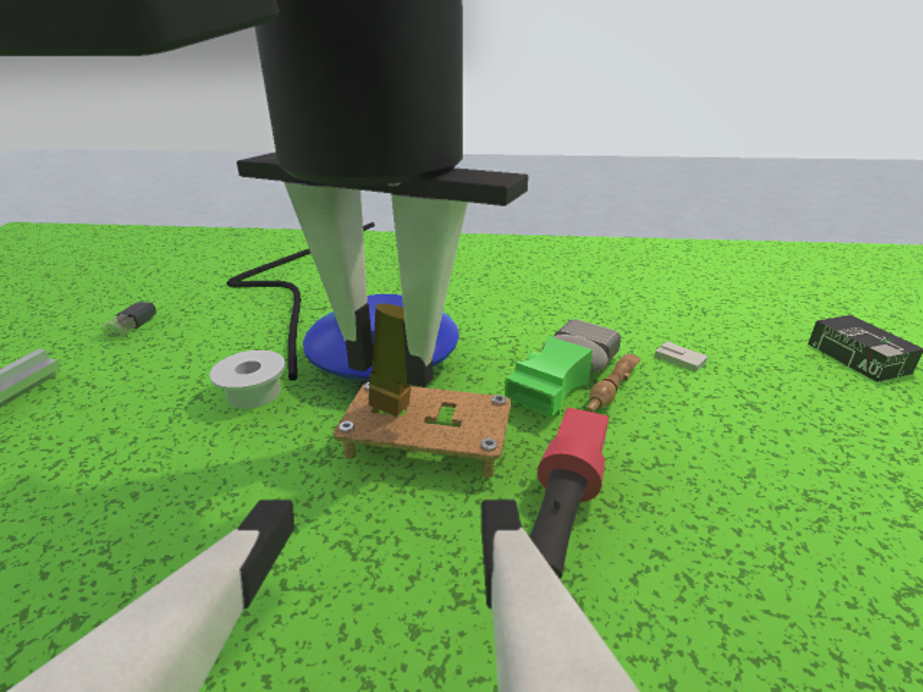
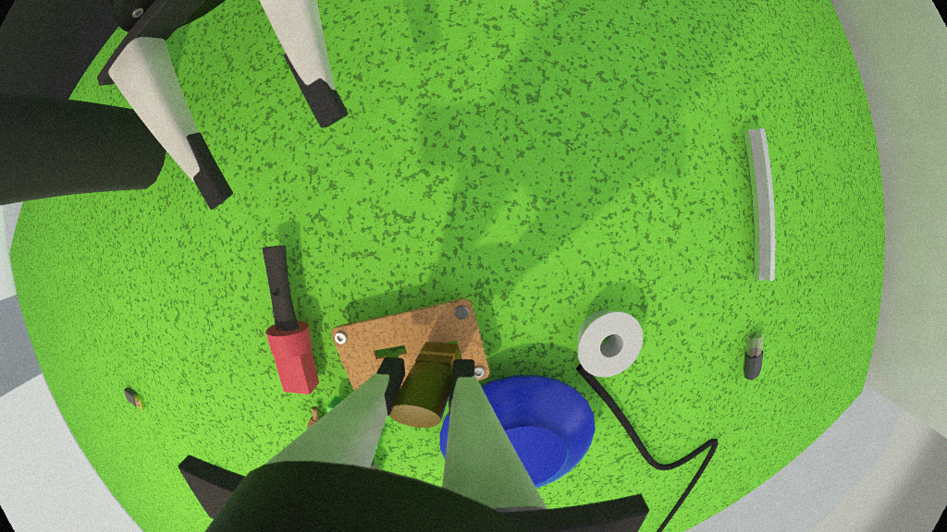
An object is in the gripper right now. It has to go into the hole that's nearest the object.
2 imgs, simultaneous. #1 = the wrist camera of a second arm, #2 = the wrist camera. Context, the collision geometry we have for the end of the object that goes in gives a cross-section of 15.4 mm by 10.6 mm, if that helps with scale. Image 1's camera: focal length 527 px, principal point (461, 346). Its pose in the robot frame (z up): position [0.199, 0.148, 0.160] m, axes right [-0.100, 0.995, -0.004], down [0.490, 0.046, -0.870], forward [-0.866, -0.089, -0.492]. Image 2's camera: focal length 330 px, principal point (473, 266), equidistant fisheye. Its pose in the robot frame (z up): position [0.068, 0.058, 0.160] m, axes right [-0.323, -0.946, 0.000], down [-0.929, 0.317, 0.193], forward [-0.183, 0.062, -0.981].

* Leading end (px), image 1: (388, 405)
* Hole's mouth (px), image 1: (390, 407)
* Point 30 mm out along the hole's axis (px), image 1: (385, 351)
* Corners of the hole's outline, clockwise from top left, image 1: (378, 398), (410, 402), (403, 416), (370, 412)
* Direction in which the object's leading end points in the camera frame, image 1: [-0.14, 0.86, 0.49]
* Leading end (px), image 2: (442, 352)
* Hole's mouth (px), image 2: (443, 353)
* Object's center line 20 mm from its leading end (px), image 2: (432, 374)
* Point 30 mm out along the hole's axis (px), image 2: (437, 385)
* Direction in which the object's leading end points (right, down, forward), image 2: [0.13, -0.25, 0.96]
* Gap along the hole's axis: 2.3 mm
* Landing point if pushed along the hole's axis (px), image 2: (442, 349)
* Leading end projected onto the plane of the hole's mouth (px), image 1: (389, 409)
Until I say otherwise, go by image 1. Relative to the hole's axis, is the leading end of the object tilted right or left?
Left
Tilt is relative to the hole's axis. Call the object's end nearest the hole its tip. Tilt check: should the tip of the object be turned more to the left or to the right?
right
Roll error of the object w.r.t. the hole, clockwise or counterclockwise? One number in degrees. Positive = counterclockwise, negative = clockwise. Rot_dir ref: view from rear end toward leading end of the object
-14
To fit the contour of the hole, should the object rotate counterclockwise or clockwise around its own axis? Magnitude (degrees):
14 deg counterclockwise
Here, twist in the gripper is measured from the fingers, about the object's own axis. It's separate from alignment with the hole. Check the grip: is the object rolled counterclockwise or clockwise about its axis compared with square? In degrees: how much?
0 deg
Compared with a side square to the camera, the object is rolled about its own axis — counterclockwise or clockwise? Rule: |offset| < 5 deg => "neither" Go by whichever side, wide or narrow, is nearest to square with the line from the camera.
Clockwise
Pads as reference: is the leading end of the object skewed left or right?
Left
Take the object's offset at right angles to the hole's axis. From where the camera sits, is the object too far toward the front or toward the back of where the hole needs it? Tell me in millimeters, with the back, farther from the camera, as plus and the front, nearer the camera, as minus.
-1.8 mm
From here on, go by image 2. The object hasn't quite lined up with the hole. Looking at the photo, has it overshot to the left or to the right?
It has overshot to the left.
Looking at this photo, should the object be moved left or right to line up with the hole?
It should be moved right.
